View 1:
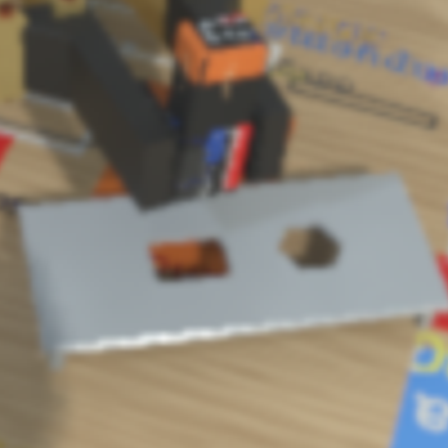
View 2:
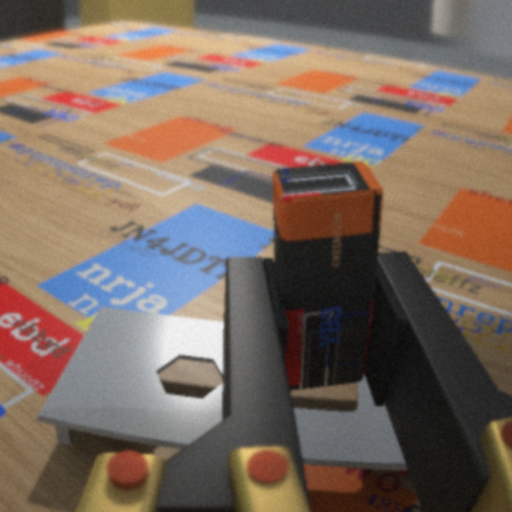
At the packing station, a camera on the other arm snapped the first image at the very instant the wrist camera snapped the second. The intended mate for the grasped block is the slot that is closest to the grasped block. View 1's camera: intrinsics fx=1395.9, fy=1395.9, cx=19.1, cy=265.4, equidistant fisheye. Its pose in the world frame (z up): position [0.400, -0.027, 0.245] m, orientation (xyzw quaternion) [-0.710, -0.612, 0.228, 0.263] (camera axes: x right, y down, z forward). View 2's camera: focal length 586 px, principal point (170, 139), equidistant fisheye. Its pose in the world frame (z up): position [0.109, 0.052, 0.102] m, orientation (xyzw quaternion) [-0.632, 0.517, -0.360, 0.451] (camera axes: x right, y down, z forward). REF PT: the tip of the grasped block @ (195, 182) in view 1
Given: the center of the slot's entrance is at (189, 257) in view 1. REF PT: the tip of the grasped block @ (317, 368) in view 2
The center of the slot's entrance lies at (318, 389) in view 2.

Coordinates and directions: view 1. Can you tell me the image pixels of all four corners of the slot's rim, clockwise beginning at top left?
(145, 239), (221, 232), (233, 275), (156, 283)
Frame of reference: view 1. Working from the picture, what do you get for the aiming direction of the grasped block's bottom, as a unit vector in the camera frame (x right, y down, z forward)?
[-0.06, 0.70, 0.71]
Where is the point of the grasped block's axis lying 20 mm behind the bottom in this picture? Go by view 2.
(322, 285)
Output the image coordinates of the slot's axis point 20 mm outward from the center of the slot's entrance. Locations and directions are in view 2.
(331, 317)
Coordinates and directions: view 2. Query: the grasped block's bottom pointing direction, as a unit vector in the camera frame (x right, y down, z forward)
[0.09, 0.93, 0.37]
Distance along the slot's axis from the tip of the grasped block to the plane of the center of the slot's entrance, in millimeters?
14.3 mm
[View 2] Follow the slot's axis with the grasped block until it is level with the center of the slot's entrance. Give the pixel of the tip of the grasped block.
(308, 418)
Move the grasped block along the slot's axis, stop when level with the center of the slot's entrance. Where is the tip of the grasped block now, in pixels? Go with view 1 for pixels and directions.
(189, 226)
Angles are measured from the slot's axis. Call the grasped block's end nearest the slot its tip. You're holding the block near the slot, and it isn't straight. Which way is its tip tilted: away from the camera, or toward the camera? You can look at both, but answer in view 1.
toward
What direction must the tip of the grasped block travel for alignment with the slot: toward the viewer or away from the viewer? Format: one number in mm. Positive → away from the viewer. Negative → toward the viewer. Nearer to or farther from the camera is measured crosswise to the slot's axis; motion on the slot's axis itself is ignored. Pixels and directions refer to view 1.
-9.4
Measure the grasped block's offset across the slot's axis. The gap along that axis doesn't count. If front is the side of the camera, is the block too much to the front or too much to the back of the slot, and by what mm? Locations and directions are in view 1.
Too much to the back, 9.4 mm.
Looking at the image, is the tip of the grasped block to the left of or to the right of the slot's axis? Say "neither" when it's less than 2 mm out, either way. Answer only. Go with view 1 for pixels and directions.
neither
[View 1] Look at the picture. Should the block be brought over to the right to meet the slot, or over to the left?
right
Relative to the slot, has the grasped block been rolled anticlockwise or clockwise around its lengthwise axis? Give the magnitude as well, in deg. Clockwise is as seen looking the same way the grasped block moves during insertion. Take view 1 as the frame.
12° anticlockwise
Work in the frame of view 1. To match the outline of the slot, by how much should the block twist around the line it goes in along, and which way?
Clockwise, 12°.
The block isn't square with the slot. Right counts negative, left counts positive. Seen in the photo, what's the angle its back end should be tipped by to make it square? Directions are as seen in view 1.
3°
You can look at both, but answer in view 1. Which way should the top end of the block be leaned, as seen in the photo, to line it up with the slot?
Left
